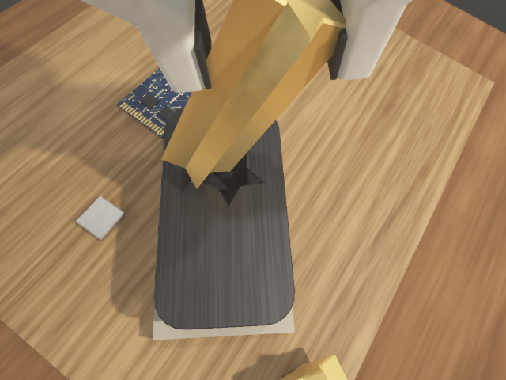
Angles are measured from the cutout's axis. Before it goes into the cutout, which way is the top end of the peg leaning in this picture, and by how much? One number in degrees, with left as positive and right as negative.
-20.5°
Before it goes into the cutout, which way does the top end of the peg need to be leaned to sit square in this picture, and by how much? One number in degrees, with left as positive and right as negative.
20.5°
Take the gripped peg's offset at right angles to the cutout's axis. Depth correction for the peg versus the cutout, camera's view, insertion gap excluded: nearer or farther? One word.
nearer
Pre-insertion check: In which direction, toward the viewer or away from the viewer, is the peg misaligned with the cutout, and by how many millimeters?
Away from the viewer, 3.8 mm
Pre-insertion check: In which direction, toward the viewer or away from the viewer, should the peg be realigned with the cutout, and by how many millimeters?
Toward the viewer, 3.8 mm
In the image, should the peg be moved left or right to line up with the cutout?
Right
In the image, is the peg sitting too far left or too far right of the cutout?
Left
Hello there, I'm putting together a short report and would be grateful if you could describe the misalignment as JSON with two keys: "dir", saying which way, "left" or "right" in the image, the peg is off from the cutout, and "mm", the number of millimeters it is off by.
{"dir": "left", "mm": 13.4}
